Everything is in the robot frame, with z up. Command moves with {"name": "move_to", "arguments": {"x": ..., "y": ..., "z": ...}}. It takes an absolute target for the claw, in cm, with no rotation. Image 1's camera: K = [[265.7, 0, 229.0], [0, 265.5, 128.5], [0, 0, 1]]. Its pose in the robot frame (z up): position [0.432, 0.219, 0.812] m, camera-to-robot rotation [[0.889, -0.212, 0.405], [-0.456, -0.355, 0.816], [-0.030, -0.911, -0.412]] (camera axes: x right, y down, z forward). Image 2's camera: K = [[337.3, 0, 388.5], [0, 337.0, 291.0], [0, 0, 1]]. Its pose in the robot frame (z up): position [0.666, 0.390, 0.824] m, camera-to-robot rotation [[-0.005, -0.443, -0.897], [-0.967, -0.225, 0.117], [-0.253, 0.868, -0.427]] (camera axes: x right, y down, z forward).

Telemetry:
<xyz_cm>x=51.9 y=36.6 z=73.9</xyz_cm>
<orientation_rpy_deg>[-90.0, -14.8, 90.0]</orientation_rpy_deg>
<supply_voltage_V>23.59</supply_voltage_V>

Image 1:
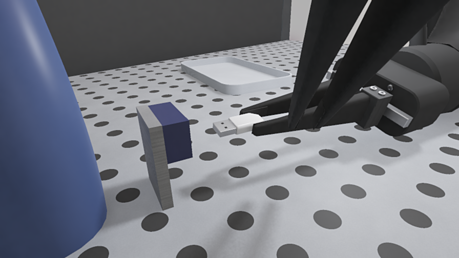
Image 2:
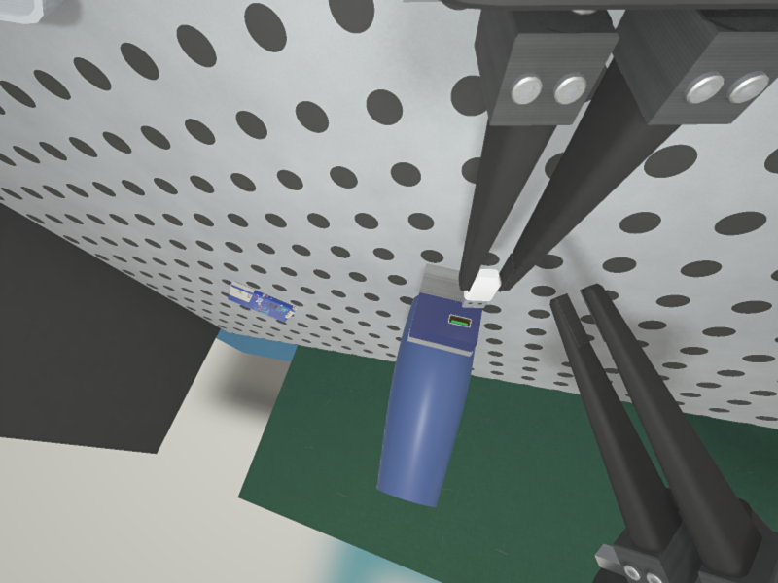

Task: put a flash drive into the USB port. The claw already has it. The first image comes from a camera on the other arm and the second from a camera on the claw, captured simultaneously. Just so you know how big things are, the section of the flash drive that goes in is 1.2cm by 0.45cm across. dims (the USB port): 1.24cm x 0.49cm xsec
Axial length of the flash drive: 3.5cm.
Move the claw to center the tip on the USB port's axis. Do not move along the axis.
{"name": "move_to", "arguments": {"x": 51.9, "y": 36.9, "z": 74.2}}
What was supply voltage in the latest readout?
23.59 V
